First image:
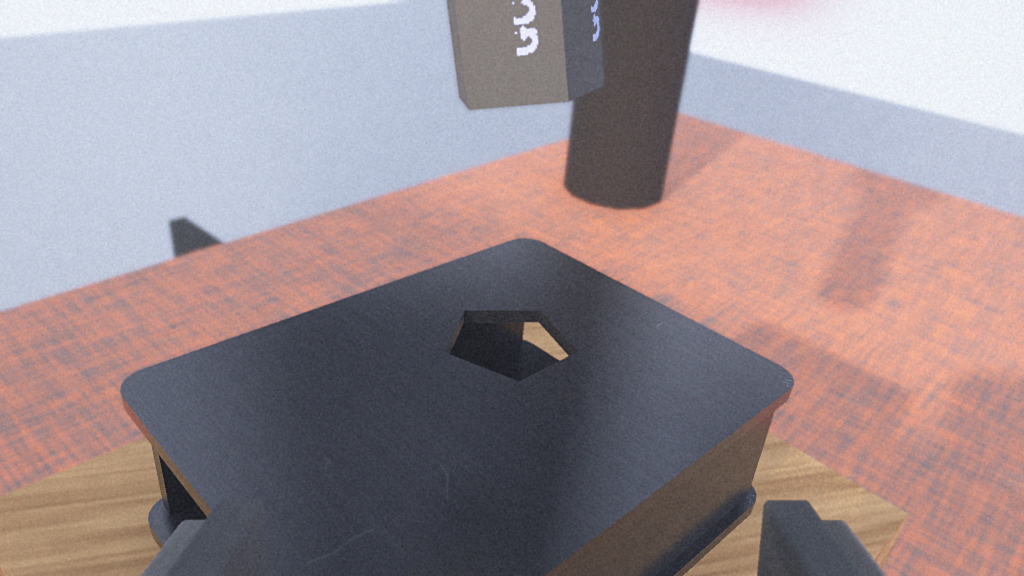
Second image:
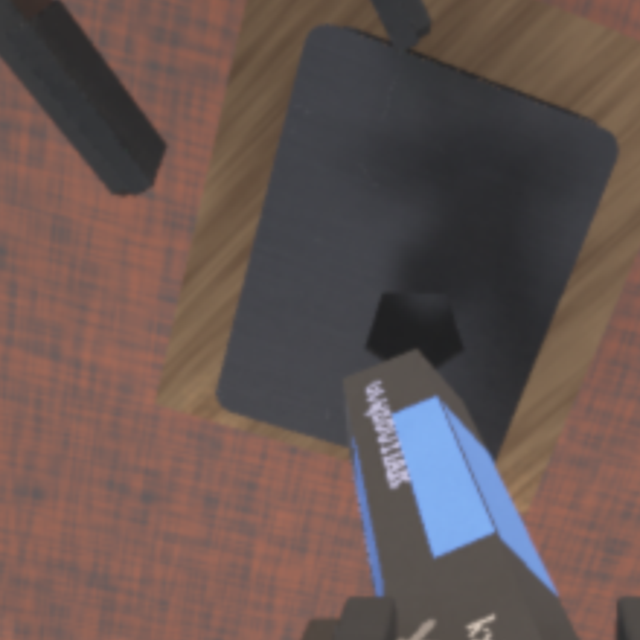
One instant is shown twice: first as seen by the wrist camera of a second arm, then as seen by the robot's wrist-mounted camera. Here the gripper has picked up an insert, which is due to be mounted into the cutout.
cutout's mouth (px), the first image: [509, 339]
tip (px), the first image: [527, 95]
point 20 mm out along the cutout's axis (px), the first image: [518, 239]
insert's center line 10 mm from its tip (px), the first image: [520, 25]
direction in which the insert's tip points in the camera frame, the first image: [0.10, 0.92, 0.38]
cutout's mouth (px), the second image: [414, 334]
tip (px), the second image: [399, 408]
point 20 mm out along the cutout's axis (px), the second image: [407, 365]
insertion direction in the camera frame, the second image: [-0.03, -0.37, 0.93]
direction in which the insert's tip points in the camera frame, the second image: [-0.25, -0.39, 0.88]
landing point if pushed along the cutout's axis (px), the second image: [416, 329]
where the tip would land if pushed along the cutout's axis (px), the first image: [504, 341]
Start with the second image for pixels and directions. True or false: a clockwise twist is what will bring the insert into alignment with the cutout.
True
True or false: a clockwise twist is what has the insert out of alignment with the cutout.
False
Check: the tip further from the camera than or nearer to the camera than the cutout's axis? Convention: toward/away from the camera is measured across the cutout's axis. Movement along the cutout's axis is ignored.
nearer
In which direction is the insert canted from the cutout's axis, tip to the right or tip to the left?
left
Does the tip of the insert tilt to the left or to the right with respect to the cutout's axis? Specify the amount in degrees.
left, 13°
